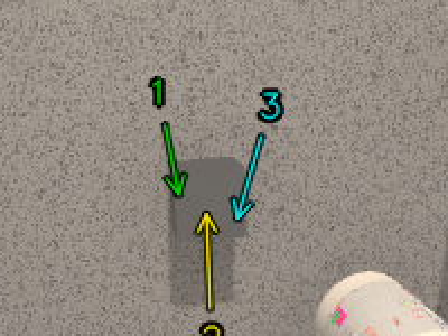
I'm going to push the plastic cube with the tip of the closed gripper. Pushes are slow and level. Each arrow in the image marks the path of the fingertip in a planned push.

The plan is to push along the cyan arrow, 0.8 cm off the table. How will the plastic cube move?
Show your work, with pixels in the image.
The push goes from (261, 136) to (237, 218).
In the image, it goes mostly down.
The center of mass is at (206, 197).
The push's line passes right of the center of mass.
Pushing down, right of the center of mass, turns it clockwise.
Answer: It slides, and turns clockwise by about 10° (seen from above).
